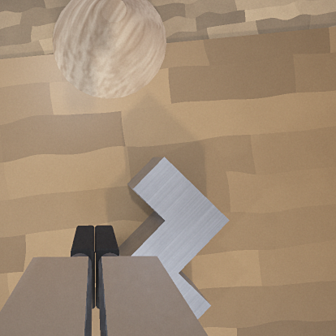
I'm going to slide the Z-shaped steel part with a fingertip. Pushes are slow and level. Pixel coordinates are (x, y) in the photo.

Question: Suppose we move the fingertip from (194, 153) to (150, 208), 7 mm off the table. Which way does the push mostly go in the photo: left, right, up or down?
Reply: down

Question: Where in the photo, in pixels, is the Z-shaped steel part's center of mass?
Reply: (165, 239)

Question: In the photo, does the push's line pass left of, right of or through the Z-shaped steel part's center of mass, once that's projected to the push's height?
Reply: Left of it

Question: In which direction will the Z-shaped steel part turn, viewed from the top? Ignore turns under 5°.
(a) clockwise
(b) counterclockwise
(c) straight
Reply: b
